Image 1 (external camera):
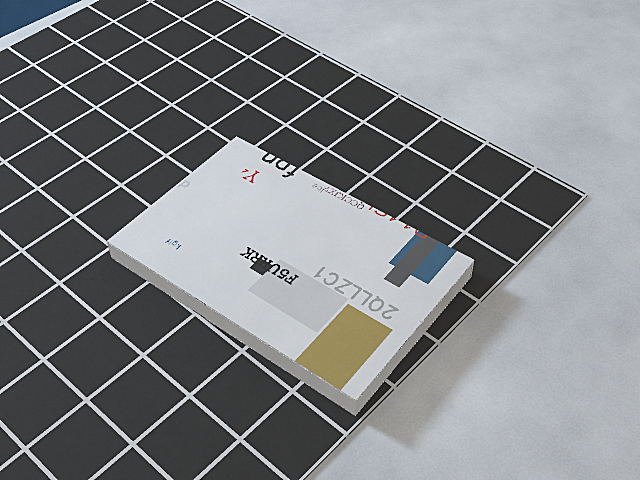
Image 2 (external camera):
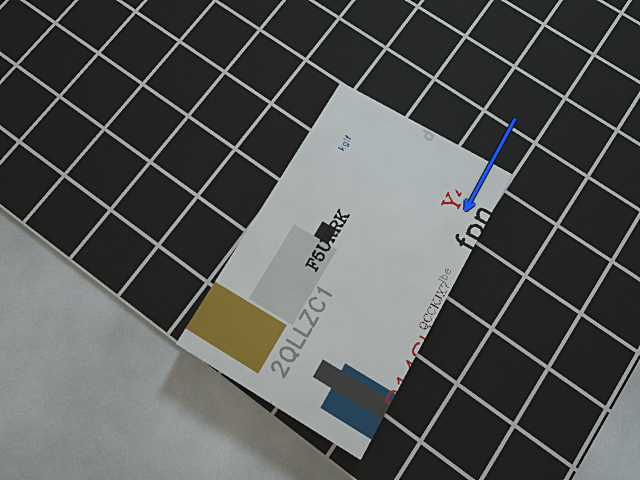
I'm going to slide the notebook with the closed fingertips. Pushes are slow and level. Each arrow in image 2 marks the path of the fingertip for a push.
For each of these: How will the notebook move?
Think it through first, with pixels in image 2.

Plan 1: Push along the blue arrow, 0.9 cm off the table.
Center of mass: (348, 257)
Path: (514, 119) to (465, 209)
Looking along the push, its line passes 3.7 cm left of the center of mass.
Pushing on the left turns it clockwise.
Answer: It slides, and turns clockwise by about 10° (seen from above).
